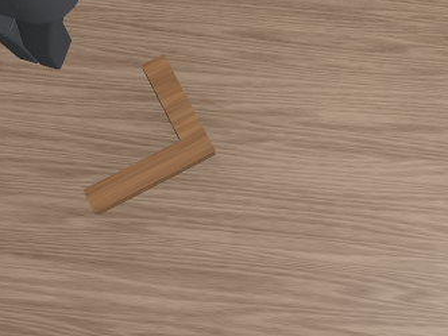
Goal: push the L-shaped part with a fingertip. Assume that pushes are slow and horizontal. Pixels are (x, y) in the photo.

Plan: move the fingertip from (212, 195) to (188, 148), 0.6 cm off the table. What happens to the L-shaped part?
It slides, and turns counterclockwise by about 20° (seen from above).
